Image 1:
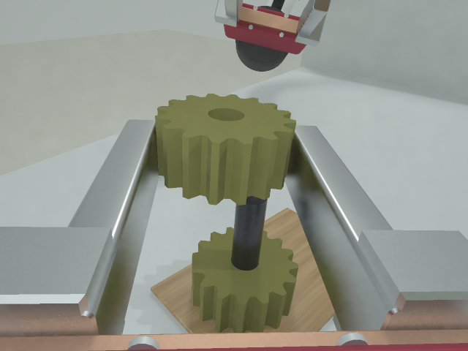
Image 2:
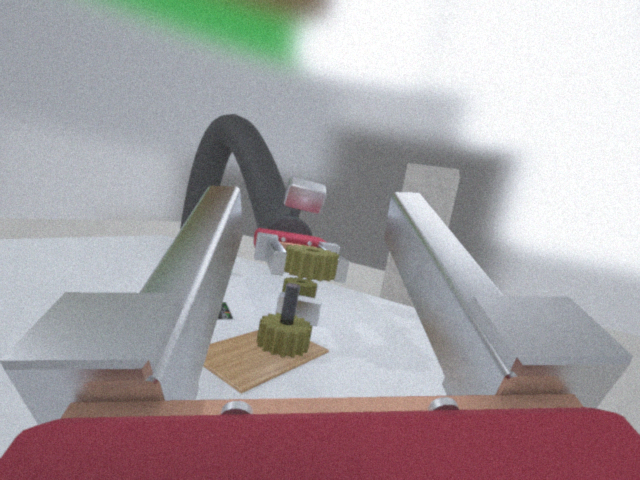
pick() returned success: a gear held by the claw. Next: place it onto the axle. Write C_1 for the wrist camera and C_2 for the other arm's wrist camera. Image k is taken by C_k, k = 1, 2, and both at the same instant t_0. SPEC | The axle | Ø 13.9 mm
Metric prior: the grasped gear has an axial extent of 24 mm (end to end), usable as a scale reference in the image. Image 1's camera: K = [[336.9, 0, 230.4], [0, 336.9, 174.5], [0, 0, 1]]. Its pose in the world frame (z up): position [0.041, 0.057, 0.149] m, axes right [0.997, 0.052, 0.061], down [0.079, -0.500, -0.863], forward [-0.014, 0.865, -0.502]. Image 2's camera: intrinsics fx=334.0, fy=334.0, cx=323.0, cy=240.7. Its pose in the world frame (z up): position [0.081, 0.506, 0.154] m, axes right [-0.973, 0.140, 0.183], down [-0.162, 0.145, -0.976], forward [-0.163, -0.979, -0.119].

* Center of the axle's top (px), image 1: [252, 195]
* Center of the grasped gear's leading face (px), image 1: [222, 168]
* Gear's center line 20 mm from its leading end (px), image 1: [225, 123]
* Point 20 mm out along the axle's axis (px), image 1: [256, 155]
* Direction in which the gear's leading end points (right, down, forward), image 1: [-0.07, 0.86, 0.50]
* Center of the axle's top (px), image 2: [293, 285]
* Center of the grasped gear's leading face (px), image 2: [309, 273]
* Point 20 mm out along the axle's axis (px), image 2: [296, 265]
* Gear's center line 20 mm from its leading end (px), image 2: [312, 254]
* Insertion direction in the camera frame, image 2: [-0.18, 0.98, 0.12]
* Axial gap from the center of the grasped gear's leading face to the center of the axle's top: 13.6 mm
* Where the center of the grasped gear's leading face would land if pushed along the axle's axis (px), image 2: [306, 286]
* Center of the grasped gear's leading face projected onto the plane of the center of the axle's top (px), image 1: [221, 195]
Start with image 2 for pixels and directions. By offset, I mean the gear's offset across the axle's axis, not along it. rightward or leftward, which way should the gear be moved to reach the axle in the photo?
leftward
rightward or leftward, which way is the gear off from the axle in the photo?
rightward
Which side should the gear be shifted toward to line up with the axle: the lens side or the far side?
the lens side
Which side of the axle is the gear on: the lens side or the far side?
the far side
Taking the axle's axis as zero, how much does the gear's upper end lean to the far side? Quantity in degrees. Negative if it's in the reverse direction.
0
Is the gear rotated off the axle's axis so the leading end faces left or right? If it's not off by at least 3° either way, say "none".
none
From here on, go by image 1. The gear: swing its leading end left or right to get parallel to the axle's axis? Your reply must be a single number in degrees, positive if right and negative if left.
0
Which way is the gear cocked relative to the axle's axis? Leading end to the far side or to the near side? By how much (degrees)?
0°
